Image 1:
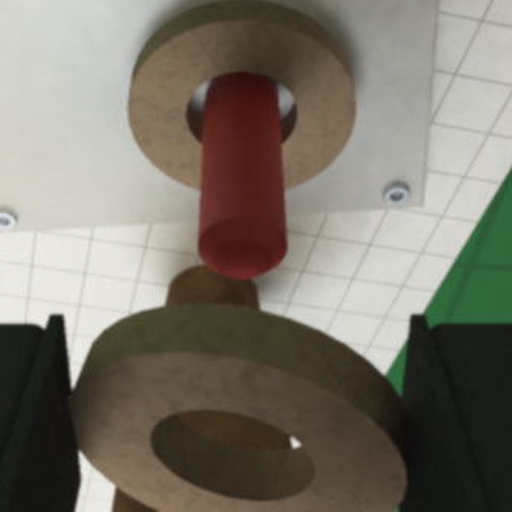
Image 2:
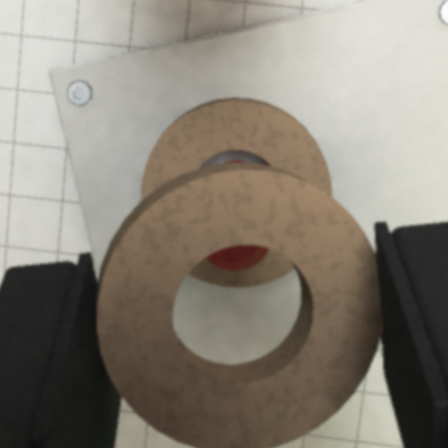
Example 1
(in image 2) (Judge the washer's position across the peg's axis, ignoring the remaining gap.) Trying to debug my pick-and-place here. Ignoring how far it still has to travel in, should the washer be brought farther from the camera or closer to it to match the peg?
Closer
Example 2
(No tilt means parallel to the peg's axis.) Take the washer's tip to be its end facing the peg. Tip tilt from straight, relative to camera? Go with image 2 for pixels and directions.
2° away from the camera.
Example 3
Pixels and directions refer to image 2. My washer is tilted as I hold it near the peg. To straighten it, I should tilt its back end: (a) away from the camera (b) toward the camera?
a
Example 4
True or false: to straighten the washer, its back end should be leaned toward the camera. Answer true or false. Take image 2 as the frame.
false
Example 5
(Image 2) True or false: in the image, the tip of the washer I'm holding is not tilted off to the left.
False
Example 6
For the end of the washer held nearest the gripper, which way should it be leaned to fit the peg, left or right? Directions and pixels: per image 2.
left
